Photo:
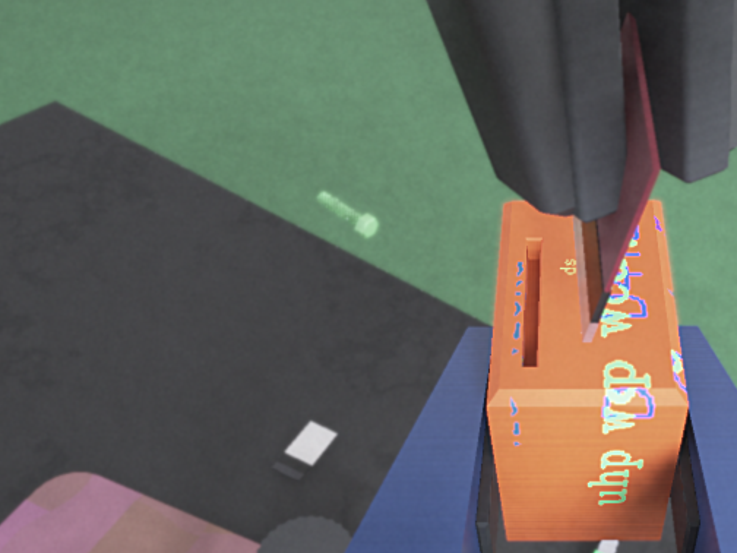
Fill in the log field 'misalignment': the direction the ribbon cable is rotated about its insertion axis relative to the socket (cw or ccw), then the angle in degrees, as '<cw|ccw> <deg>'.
ccw 4
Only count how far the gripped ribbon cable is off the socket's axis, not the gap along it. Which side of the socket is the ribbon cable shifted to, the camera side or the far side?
The camera side, 2.9 mm.
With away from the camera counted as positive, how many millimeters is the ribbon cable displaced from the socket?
-2.9 mm
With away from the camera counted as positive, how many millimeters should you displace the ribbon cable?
2.9 mm
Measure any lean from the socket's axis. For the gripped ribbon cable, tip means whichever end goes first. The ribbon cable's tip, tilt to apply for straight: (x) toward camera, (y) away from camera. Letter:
x
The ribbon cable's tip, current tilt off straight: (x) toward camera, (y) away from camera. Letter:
y
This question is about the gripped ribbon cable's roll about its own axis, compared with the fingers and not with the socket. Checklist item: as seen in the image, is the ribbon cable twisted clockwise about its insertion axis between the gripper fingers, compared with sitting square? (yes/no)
Yes
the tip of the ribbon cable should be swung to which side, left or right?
right
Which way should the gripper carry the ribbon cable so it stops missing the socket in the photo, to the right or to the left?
It should carry it to the left.
